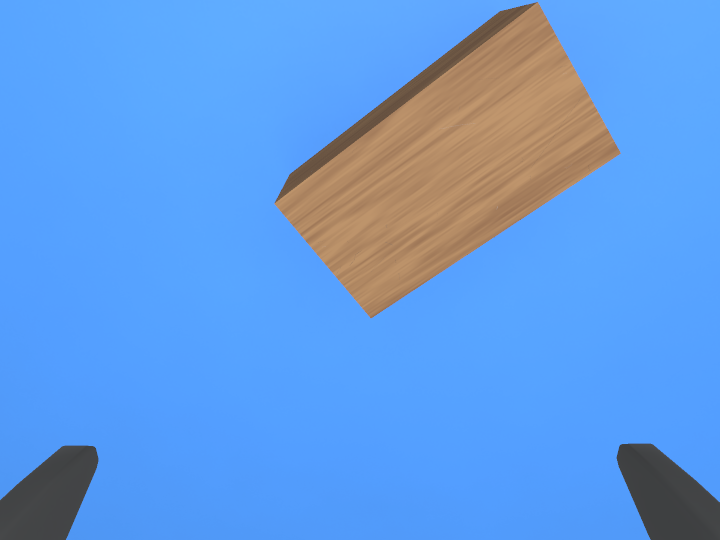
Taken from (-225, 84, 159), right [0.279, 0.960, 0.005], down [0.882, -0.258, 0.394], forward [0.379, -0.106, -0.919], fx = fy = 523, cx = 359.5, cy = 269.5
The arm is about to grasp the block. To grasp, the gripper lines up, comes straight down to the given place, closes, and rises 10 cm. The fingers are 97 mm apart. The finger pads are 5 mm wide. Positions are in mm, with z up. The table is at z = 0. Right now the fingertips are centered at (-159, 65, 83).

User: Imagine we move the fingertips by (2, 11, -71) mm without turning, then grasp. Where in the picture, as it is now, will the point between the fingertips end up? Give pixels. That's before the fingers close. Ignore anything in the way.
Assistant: (393, 284)

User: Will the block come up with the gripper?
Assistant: No.

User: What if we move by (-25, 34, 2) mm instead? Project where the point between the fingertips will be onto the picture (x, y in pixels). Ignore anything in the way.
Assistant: (520, 295)

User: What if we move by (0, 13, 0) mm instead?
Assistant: (428, 436)

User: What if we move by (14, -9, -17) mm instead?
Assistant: (336, 454)

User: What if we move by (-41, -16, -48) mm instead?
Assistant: (249, 200)

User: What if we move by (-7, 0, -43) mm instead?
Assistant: (350, 313)

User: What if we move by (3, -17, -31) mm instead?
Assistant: (294, 388)
